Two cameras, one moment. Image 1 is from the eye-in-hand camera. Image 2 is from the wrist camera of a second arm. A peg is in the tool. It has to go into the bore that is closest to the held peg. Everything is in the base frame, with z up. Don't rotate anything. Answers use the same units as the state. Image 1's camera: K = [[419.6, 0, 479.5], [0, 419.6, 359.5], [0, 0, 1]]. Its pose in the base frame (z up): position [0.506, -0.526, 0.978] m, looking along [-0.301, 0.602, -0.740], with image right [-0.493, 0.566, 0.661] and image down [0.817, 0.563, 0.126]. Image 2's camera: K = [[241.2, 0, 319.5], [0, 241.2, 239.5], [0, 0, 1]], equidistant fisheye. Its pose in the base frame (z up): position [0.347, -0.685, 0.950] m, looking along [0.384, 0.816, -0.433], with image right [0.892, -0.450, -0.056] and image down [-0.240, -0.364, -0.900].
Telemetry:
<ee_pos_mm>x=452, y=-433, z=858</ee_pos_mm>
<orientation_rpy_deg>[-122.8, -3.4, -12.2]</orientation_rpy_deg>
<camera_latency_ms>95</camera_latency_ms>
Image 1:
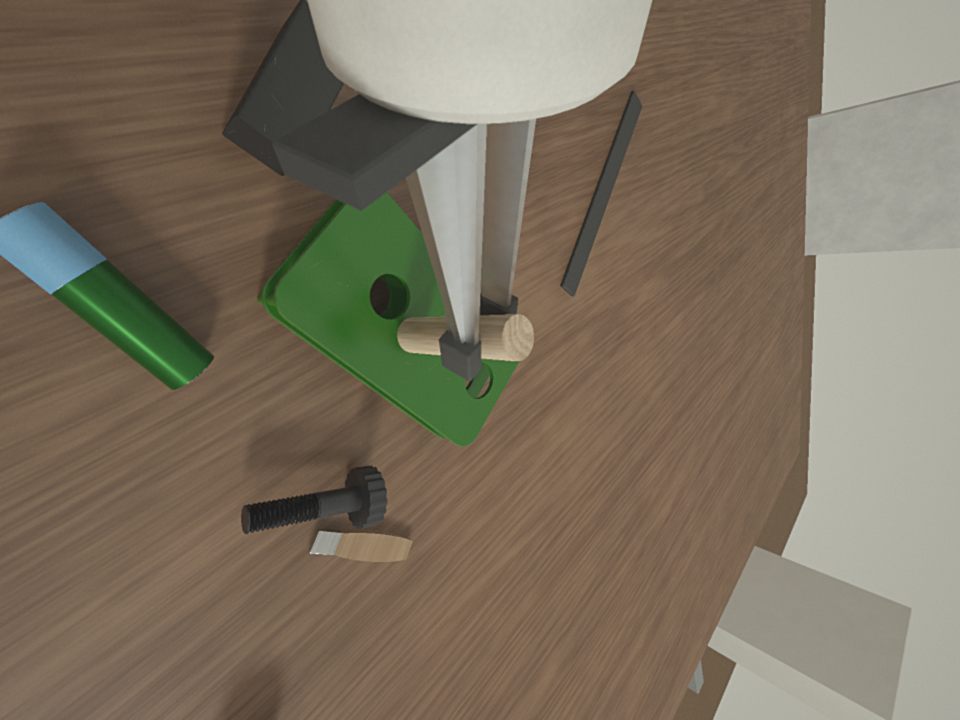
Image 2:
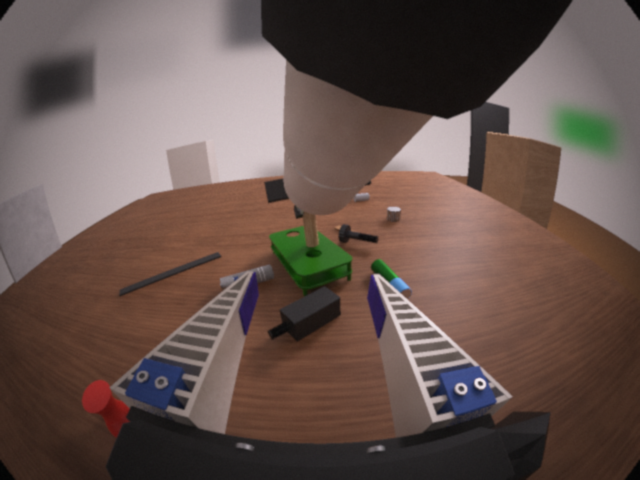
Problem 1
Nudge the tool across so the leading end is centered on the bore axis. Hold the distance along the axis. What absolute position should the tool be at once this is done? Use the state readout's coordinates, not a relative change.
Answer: x=445, y=-451, z=858
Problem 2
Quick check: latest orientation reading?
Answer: [-122.8, -3.4, -12.2]
